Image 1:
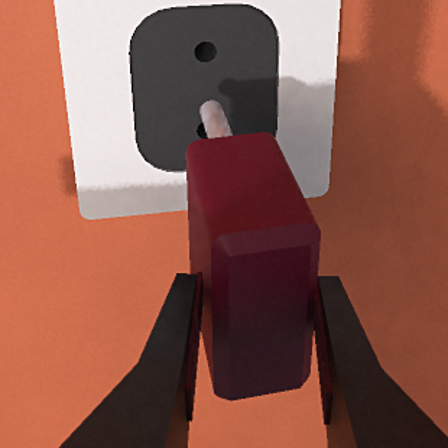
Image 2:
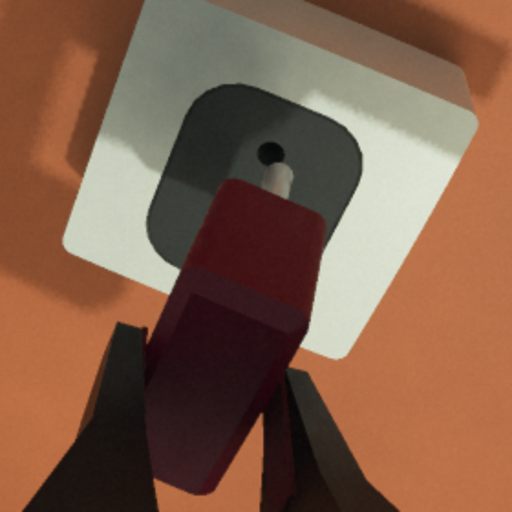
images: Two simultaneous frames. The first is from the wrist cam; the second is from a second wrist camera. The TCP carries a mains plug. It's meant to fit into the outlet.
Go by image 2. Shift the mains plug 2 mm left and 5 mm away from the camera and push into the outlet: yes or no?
No. Tilt the mains plug's tail end 2 degrees right and 3 degrees away from the camera, pivoting on its tip. Then make that move, and guide it straight in.
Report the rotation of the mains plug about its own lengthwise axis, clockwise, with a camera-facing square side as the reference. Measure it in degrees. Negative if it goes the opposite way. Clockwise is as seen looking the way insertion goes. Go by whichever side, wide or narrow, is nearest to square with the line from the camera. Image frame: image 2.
+6
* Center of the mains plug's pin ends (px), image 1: (211,150)
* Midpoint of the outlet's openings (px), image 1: (206,92)
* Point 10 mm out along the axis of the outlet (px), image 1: (212,113)
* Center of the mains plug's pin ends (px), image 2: (256,224)
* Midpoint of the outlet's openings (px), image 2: (250,198)
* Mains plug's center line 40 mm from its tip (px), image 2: (203,377)
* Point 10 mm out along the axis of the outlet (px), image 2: (242,227)
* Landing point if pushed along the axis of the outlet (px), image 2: (267,178)
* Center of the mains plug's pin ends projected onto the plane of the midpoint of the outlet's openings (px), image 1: (201,113)
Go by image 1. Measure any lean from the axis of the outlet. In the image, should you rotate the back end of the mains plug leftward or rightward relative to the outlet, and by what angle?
Leftward, 2°
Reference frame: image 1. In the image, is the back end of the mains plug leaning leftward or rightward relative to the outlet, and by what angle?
Rightward, 2°
